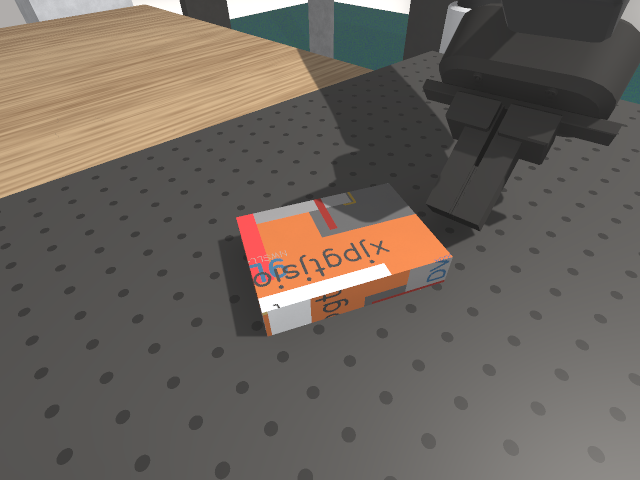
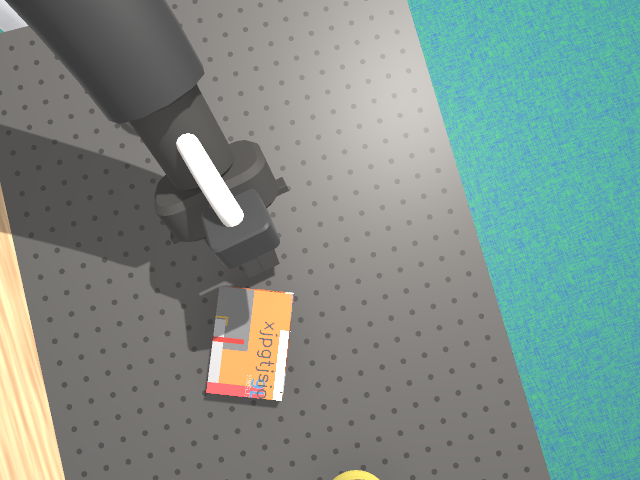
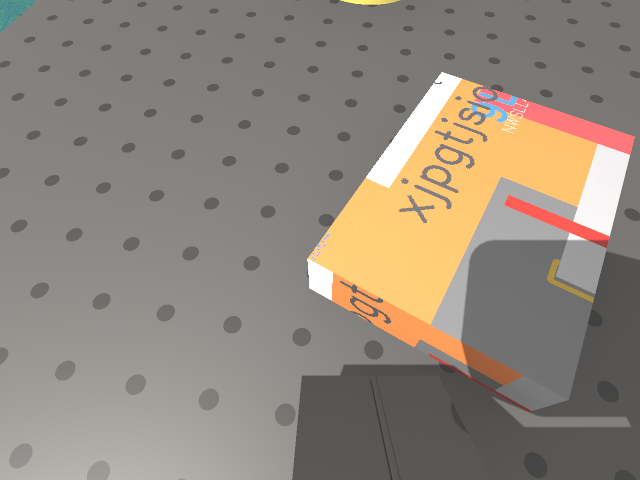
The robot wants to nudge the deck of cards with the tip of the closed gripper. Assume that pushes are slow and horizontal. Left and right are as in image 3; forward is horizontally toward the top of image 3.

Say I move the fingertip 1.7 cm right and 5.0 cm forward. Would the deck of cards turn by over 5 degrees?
Yes.

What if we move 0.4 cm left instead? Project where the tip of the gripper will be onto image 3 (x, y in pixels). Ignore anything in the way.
(351, 417)
